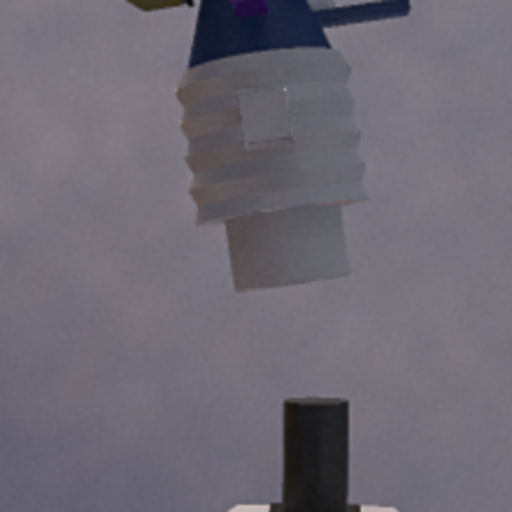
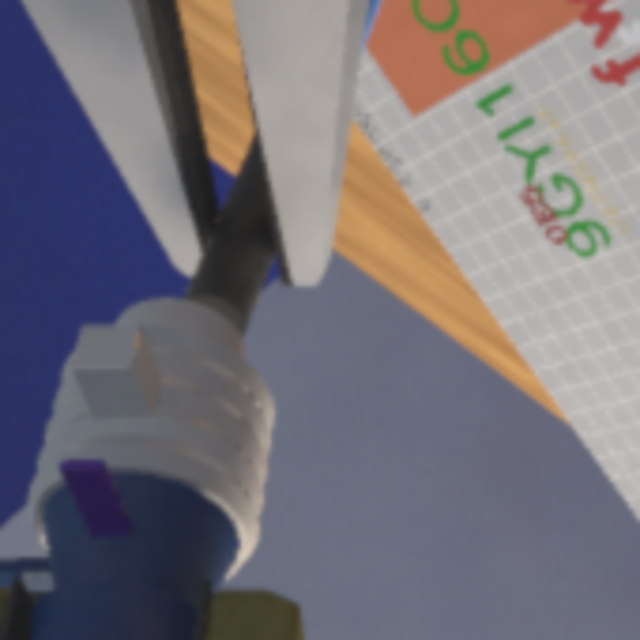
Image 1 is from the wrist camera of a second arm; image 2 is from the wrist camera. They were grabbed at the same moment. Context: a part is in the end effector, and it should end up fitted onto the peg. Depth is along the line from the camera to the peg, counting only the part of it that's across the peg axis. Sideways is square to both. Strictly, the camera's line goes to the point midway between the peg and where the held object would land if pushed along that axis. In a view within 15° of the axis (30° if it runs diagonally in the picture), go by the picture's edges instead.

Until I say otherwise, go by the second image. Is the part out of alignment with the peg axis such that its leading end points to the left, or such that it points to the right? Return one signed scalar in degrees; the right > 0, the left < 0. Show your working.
Leading end at [181, 345]
30 mm back along its center line: [136, 569]
If it were straight, that would be at [86, 571]
The difference has a component of 45.1 px to the right
At about 11.42 px/mm, that's 45.1 / 11.42 = 3.9 mm
Its tail end leans asin(3.9 / 30) = 7° that way, so its leading end points to the left
Final answer: -7
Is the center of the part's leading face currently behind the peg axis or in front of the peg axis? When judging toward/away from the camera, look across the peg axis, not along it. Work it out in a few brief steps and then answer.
The second image: leading end at [181, 345], peg at [212, 320]
The first image: leading end at [292, 284], peg at [316, 400]
Let g be the gap along the axis, d the offset away from the second image's camera, and s the offset to the right in the second image
s ≈ -2.1 mm
In the second image it looks 3.8 mm out along the axis: 0.74 g + 0.67 d + 0.01 s = 3.8
In the first image it looks 13.2 mm out along the axis: 1.0 g + 0.09 d + 0.05 s = 13.2
Solving: g = 14.2 mm, d = -10.0 mm
Final answer: In front
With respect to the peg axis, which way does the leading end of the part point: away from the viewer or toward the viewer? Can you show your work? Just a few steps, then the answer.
Leading end at [181, 345]
30 mm back along its center line: [136, 569]
If it were straight, that would be at [86, 571]
The difference has a component of 15.0 px toward the viewer
At about 5.54 px/mm, that's 15.0 / 5.54 = 2.7 mm
Its tail end leans asin(2.7 / 30) = 5° that way, so its leading end points away from the viewer
Final answer: Away
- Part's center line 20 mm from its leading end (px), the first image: [268, 115]
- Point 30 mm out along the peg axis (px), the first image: [319, 157]
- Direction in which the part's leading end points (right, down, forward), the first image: [0.15, 0.98, -0.11]
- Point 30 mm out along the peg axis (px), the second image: [133, 515]
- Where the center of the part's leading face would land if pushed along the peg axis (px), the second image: [217, 258]
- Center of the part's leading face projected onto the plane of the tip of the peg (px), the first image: [291, 408]
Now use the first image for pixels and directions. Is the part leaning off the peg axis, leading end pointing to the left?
No
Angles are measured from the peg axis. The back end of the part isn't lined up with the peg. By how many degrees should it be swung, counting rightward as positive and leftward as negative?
+9°
